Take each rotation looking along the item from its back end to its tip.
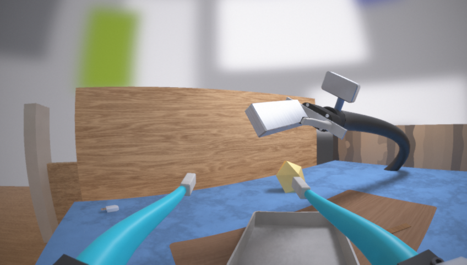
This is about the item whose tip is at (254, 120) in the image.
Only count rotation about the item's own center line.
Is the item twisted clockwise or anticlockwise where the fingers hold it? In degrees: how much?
Anticlockwise, 30°
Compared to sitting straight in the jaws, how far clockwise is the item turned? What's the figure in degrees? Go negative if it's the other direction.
-30
